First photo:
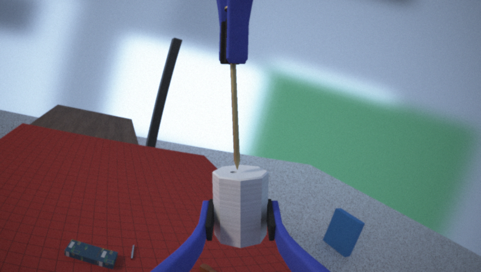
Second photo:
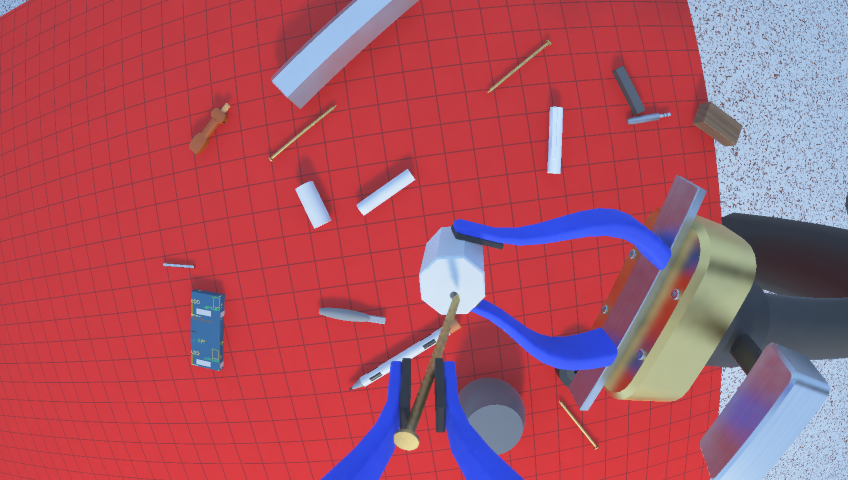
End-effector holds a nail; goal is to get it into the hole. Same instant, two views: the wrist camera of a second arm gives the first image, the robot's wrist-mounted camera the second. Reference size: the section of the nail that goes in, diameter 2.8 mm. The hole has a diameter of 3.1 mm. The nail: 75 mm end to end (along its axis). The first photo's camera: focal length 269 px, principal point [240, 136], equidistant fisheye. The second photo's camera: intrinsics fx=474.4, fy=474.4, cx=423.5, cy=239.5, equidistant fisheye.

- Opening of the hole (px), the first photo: [233, 172]
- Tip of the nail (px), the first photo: [237, 169]
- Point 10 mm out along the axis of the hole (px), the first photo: [233, 150]
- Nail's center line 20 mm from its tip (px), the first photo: [235, 124]
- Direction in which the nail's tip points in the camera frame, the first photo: [0.04, 1.00, 0.01]
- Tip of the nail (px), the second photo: [458, 294]
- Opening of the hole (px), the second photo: [453, 295]
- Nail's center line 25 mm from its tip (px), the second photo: [445, 330]
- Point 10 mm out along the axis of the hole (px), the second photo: [452, 308]
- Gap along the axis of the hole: 1 mm
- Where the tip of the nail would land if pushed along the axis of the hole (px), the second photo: [458, 292]
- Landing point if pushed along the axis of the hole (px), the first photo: [237, 172]

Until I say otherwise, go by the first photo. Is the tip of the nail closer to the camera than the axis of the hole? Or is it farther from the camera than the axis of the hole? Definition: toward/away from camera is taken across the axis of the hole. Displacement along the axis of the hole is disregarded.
Closer

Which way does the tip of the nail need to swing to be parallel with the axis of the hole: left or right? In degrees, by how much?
2° left

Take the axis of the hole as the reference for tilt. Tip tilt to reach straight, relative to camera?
7° away from the camera.

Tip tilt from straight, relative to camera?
7° toward the camera.

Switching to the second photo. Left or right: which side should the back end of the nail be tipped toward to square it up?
Right

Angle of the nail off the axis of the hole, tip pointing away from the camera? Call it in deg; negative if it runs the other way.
0
